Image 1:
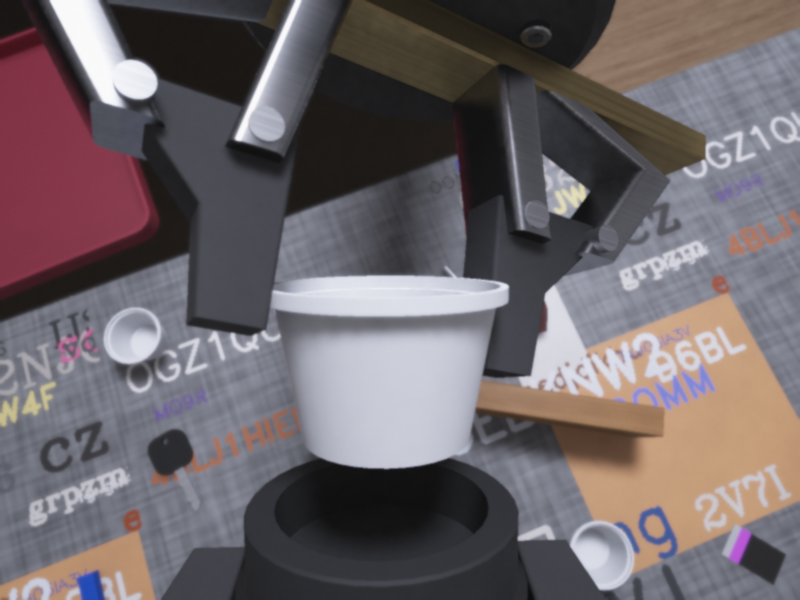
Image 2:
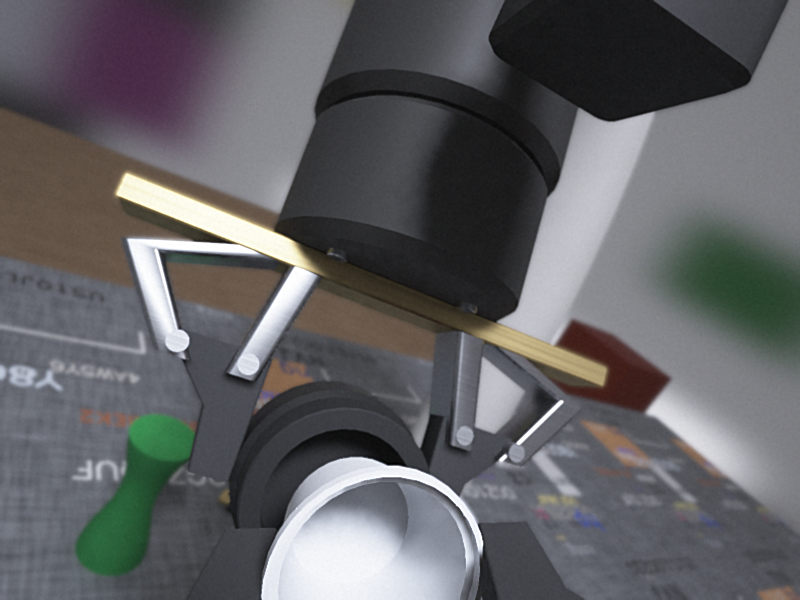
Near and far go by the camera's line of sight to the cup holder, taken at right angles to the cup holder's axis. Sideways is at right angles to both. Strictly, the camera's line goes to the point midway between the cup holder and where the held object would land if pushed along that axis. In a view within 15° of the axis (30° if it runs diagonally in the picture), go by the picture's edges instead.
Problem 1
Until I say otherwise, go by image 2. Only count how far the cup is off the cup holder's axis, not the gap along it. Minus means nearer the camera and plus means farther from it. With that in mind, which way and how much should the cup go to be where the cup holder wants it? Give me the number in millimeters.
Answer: +1 mm

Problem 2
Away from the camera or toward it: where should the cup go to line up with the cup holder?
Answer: Away from it

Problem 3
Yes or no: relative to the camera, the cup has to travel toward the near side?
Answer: No
